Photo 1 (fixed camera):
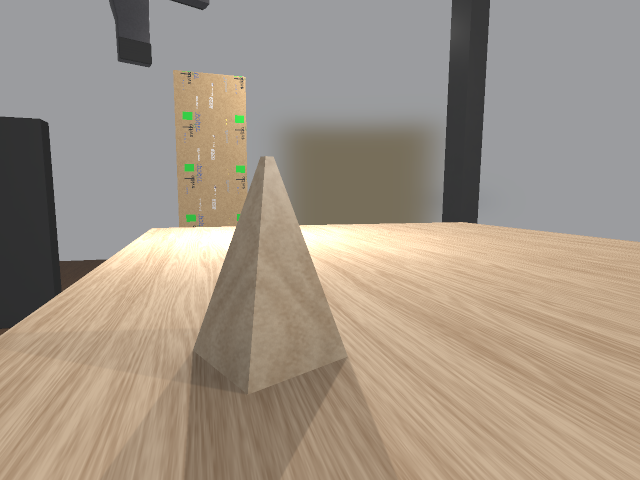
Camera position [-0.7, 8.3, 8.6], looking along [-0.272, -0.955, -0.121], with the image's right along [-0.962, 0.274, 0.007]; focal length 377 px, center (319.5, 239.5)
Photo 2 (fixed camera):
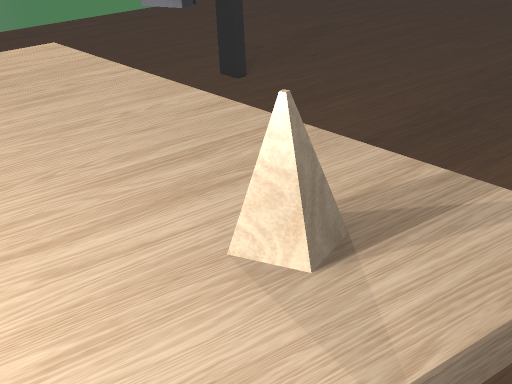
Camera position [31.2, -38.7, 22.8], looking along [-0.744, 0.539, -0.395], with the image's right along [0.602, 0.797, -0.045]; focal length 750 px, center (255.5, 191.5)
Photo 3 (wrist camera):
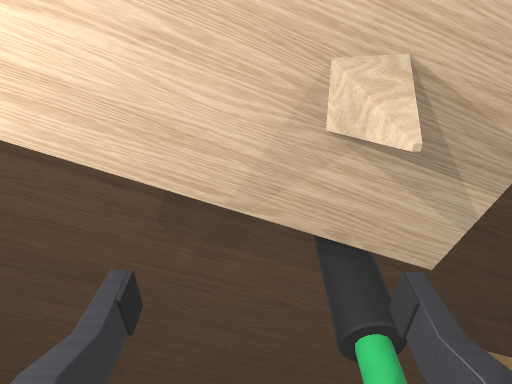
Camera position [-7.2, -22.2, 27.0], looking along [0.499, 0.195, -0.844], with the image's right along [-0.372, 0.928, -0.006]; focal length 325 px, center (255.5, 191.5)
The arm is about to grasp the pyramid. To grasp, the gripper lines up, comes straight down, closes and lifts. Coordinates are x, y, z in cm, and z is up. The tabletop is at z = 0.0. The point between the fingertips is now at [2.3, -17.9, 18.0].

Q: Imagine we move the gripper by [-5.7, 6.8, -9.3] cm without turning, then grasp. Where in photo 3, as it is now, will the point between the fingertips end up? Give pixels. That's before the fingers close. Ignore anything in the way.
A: [404, 136]

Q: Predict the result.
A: It's held firmly, and lifts cleanly.
